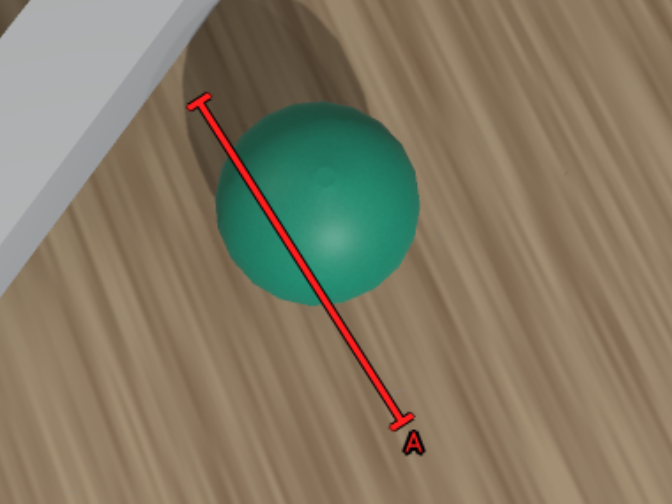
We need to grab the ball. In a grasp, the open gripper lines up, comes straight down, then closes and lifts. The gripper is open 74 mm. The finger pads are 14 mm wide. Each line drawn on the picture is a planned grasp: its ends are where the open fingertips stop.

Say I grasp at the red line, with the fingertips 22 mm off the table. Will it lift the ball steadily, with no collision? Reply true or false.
true
